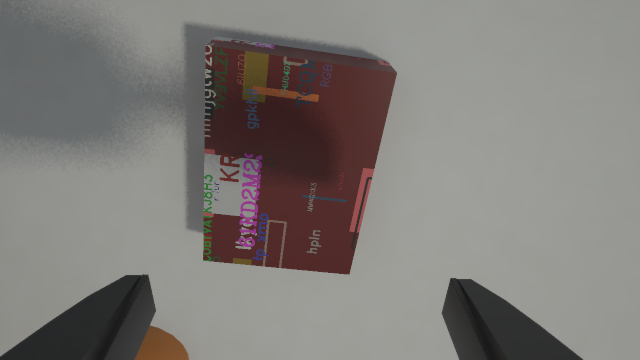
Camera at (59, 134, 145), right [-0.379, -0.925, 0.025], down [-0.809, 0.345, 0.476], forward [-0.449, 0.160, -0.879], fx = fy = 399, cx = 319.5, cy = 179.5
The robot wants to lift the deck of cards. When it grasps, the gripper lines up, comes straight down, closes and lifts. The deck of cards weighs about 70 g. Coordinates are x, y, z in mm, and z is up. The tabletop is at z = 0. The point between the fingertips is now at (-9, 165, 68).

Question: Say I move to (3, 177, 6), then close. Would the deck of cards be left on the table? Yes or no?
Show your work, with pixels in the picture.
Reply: Open fingertips: (162, 162) and (360, 166)
Their height above the table: 6 mm
Way in: a finger hits the deck of cards at (366, 193).
Answer: Yes

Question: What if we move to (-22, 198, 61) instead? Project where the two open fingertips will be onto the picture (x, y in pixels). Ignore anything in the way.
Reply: (87, 337) and (341, 339)

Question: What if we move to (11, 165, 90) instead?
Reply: (47, 303) and (454, 307)
